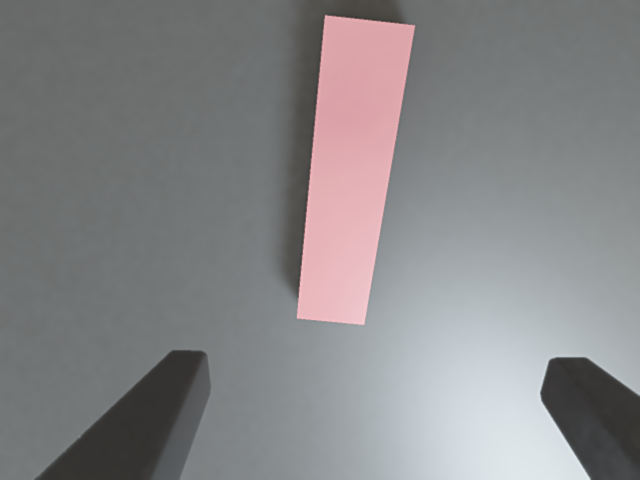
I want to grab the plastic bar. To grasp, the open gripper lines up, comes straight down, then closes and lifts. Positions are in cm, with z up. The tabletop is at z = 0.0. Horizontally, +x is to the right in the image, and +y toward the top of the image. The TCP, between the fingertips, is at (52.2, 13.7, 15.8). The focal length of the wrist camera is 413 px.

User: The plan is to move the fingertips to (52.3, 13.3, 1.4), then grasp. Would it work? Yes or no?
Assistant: Yes

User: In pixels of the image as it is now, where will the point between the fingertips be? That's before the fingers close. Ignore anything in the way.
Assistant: (347, 189)

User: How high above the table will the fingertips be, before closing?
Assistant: 1.4 cm
